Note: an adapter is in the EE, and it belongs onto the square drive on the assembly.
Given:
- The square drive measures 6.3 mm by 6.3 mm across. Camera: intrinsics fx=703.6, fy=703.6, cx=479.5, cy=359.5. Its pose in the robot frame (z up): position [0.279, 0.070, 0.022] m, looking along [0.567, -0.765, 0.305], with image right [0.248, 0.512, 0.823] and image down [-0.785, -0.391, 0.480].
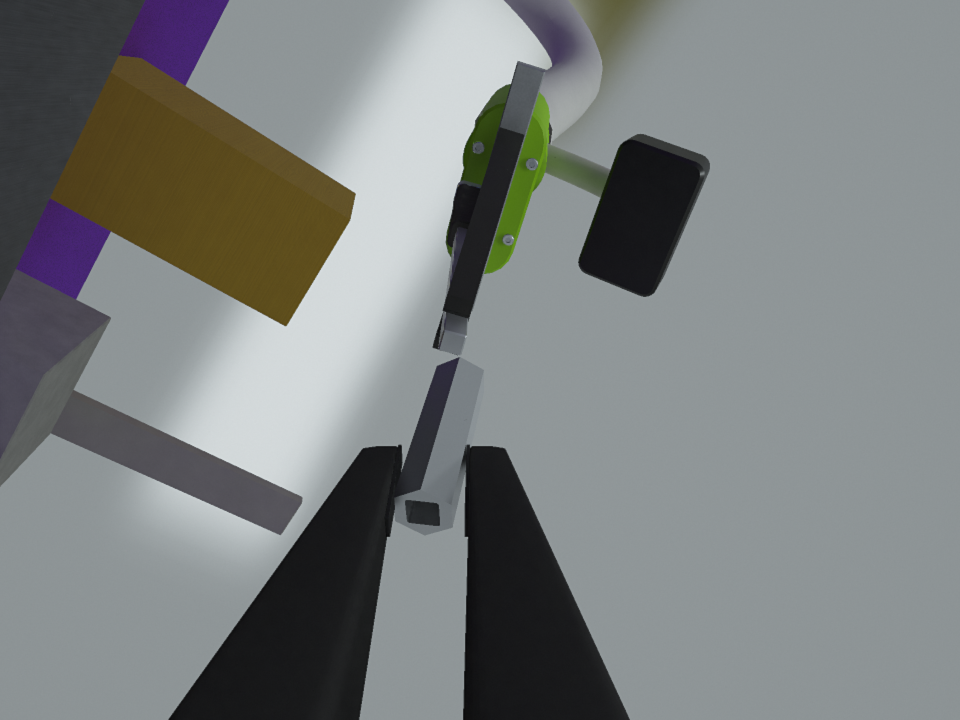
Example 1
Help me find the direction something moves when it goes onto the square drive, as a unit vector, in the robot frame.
[0.90, -0.44, 0.03]
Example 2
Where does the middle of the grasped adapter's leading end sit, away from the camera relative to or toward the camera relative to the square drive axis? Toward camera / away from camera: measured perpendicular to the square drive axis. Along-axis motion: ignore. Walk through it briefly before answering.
Leading end at (460, 378), square drive at (452, 343)
Gap along the axis ≈ 13.6 mm
Pushed straight on, it lands at (463, 349)
Its miss has a component of 5.3 px away from the camera
Scale that way ≈ 3.33 px/mm
Offset = 5.3 / 3.33 = 1.6 mm
Answer: Away
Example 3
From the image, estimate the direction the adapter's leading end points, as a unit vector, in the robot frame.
[0.95, -0.30, 0.08]
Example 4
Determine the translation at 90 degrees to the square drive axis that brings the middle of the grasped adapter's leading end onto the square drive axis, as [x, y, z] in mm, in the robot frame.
[0.1, -0.1, -3.4]
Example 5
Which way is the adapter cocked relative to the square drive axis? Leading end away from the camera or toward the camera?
Toward
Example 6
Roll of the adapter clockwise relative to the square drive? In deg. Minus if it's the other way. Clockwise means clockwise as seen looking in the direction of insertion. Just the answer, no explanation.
-15
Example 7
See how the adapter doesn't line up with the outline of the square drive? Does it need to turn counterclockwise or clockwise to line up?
clockwise
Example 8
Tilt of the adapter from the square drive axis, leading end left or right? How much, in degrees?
Right, 7°
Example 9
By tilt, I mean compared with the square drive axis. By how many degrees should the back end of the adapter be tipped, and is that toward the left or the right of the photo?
7°, toward the right.
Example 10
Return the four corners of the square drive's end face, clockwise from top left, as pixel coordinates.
(444, 331), (465, 337), (459, 354), (439, 349)
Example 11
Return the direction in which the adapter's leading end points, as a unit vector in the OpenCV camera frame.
[0.15, -0.59, 0.79]
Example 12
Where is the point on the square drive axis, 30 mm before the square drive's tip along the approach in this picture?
(444, 410)
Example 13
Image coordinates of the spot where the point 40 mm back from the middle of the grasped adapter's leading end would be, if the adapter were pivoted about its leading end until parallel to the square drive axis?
(451, 488)
